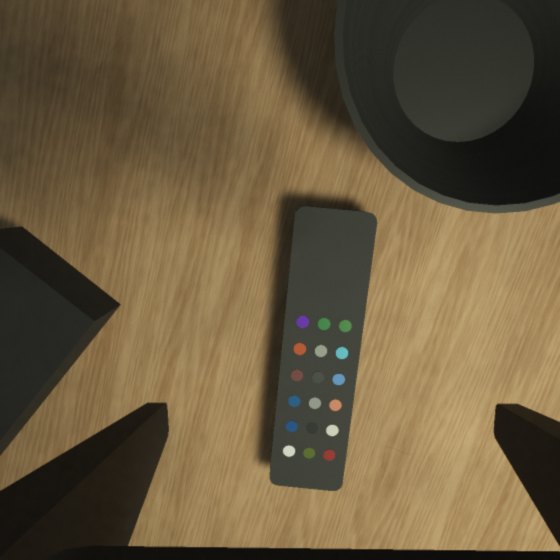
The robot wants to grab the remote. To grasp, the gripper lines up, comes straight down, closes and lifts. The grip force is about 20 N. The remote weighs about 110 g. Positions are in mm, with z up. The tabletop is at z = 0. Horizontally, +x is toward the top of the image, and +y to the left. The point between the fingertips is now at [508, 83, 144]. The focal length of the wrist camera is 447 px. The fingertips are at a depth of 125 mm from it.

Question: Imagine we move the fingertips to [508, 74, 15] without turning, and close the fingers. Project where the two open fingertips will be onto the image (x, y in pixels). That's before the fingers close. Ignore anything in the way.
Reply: [246, 305] and [409, 305]

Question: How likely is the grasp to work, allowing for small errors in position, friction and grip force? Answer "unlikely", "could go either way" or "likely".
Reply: could go either way

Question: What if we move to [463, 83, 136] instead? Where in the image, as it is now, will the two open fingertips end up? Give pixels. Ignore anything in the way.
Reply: [182, 532] and [469, 535]

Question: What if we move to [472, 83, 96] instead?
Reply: [204, 440] and [432, 441]

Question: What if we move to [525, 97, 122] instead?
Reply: [142, 334] and [424, 334]

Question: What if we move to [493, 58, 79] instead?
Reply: [269, 376] and [483, 376]

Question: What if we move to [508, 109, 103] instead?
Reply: [130, 363] and [375, 363]

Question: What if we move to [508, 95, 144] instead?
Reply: [126, 417] and [450, 418]
